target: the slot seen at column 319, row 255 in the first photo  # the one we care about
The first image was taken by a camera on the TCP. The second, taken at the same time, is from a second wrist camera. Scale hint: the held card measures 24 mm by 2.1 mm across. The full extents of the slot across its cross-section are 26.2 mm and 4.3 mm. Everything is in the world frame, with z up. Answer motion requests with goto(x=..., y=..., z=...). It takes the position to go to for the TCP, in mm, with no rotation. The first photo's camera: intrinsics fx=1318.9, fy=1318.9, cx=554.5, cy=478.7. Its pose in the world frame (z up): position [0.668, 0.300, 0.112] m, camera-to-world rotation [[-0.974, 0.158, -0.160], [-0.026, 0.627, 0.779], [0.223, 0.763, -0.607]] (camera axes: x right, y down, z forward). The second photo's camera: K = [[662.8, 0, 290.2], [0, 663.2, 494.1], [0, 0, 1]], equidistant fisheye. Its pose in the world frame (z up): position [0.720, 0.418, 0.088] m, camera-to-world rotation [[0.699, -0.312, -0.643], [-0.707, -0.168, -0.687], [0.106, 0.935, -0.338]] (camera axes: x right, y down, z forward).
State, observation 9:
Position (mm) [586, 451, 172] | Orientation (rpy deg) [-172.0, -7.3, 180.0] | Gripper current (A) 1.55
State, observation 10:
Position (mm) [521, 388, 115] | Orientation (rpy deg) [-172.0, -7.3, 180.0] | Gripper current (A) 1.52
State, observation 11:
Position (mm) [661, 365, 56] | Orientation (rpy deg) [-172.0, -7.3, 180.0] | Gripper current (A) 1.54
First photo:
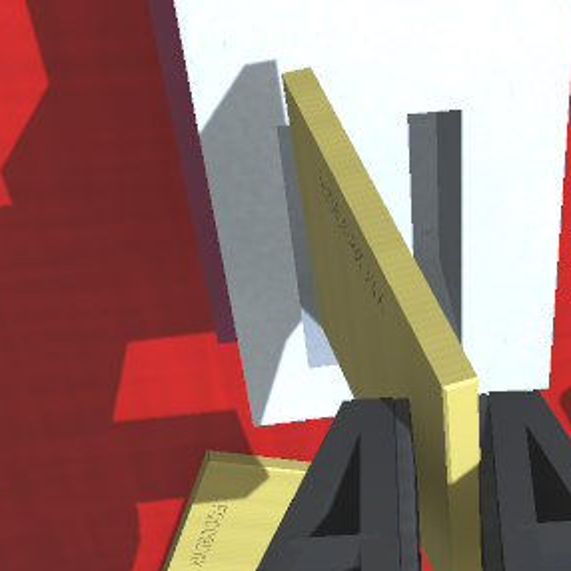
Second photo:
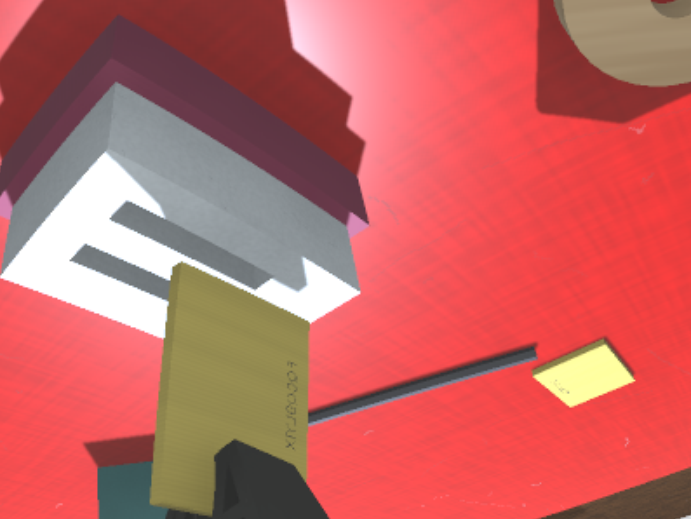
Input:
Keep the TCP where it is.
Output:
goto(x=661, y=365, z=56)

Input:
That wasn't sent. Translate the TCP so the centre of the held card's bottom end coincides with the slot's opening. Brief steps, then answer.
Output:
Now at [661, 365, 56]
Move by [0, 9, -4]
x: 661 + 0 = 661
y: 365 + 9 = 374
z: 56 - 4 = 52
Answer: goto(x=661, y=374, z=52)
